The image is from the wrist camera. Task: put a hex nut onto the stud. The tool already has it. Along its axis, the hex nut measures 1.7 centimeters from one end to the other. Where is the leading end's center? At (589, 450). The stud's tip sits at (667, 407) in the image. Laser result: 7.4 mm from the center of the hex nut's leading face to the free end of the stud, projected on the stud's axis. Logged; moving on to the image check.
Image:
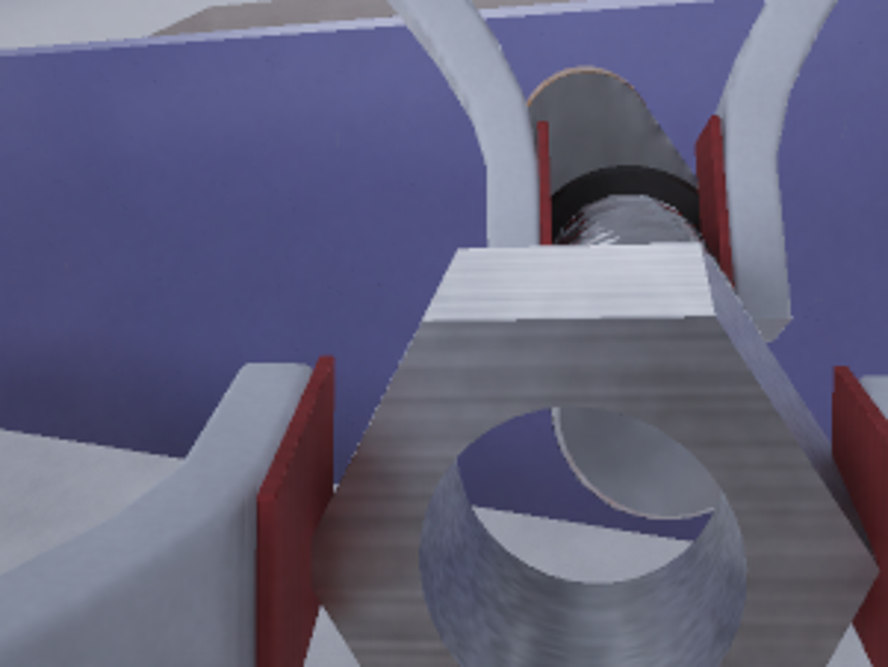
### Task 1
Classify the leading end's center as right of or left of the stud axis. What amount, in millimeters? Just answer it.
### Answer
left, 6.8 mm

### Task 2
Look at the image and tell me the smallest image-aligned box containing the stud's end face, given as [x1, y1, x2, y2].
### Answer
[558, 299, 777, 515]

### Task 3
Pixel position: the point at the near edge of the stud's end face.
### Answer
(645, 300)

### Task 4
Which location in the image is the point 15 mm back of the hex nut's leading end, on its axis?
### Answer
(581, 551)

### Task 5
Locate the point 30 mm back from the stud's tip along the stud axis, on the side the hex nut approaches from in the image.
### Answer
(725, 601)

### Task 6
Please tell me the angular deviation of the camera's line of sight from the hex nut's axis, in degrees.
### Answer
24°

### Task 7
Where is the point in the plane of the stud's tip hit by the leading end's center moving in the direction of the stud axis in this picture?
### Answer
(584, 413)
